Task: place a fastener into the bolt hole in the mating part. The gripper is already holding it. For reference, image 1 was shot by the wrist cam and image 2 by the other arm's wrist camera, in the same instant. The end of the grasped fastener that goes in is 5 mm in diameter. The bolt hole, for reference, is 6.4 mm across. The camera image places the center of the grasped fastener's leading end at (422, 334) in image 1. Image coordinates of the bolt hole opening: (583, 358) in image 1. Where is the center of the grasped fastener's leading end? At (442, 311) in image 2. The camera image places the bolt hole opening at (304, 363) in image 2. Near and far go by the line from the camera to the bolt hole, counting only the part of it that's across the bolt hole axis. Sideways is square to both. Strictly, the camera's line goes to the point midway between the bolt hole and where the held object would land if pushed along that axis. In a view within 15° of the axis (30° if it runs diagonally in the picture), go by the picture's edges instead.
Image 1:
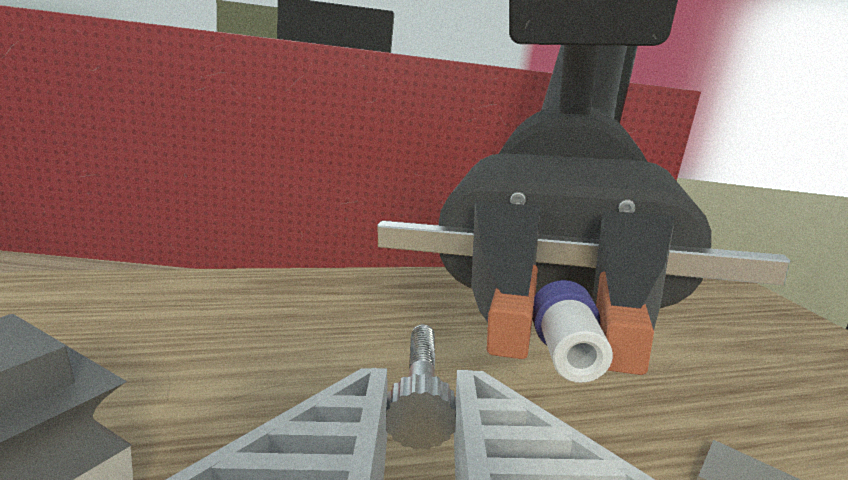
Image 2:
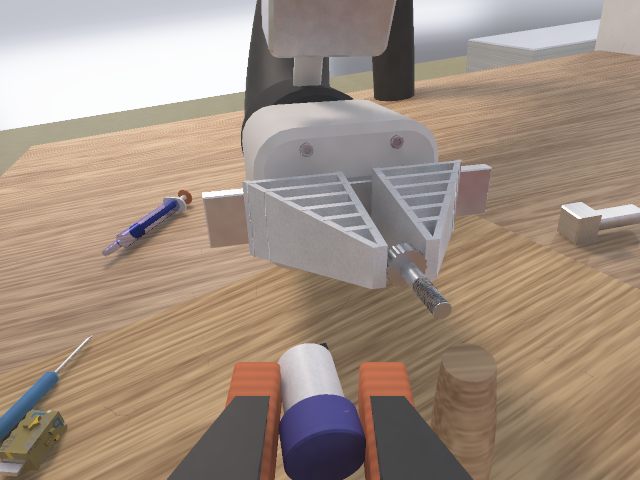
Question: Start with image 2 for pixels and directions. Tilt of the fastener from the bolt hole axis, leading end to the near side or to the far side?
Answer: near side
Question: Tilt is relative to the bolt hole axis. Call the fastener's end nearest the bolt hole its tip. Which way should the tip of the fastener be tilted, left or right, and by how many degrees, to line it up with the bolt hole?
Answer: Left, 3 degrees
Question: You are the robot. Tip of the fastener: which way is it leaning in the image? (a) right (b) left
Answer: a
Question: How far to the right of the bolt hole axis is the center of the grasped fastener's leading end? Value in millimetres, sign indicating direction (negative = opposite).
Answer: 34.2
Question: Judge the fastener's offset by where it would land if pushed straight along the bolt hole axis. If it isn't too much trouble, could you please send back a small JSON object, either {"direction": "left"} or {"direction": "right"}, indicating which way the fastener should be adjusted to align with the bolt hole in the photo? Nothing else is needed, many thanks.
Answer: {"direction": "left"}
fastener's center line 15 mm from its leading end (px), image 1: (421, 380)
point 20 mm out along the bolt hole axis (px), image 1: (609, 418)
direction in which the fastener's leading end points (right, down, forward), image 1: [0.00, -0.39, 0.92]
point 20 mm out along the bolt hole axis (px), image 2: (291, 308)
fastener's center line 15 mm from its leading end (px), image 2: (416, 279)
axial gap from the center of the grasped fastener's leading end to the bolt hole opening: 3.5 mm
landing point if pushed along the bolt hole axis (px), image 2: (449, 320)
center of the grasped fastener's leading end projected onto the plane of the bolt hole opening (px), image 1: (423, 326)
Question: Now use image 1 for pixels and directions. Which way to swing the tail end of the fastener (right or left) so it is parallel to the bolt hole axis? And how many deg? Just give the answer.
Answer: 1° left
